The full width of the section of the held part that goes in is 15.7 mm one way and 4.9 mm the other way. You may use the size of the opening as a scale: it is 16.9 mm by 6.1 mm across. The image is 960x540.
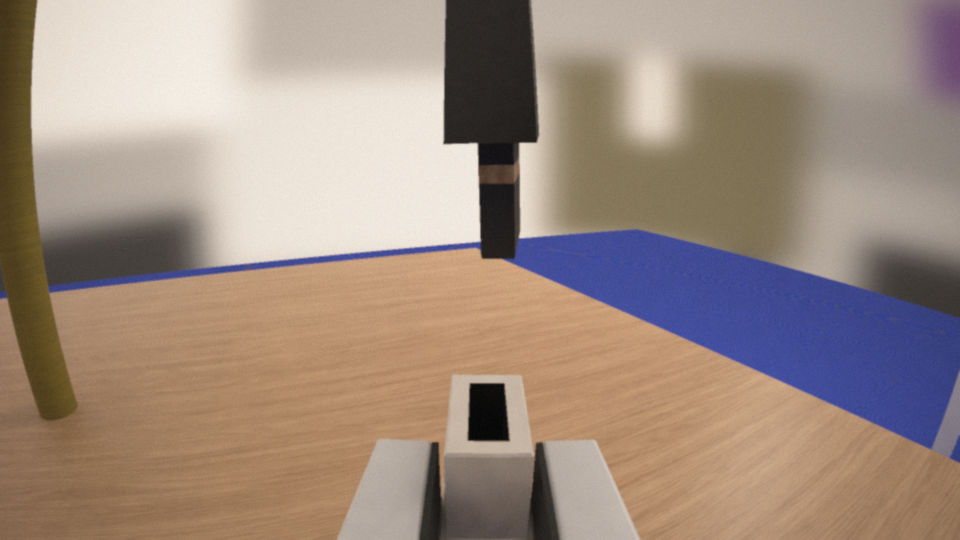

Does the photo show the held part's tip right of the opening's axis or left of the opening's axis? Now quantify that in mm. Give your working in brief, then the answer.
Tip at (502, 245), opening at (487, 409)
Gap along the axis ≈ 24.4 mm
Pushed straight in, it lands at (498, 380)
Its miss has a component of 10.2 px right
Scale that way ≈ 5.99 px/mm
Offset = 10.2 / 5.99 = 1.7 mm
Answer: Right, 1.7 mm
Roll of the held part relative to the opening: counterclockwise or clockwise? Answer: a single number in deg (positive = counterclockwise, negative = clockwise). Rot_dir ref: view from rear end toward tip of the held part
-7
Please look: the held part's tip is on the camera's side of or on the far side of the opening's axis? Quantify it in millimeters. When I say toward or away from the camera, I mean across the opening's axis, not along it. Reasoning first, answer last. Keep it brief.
Tip at (502, 245), opening at (487, 409)
Gap along the axis ≈ 24.4 mm
Pushed straight in, it lands at (498, 380)
Its miss has a component of 28.8 px away from the camera
Scale that way ≈ 3.12 px/mm
Offset = 28.8 / 3.12 = 9.2 mm
Answer: Far side, 9.2 mm
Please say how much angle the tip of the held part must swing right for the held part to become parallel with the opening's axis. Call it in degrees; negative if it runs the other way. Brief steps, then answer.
Tip at (502, 245)
30 mm back along its center line: (498, 52)
If it were straight, that would be at (505, 52)
The difference has a component of 7.9 px left
At about 6.7 px/mm, that's 7.9 / 6.7 = 1.2 mm
Its rear end leans asin(1.2 / 30) = 2° that way, so its tip points right
Answer: -2
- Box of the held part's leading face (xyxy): [482, 234, 519, 259]
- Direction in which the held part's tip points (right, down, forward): [0.03, 0.95, 0.30]
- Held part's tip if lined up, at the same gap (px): (490, 262)
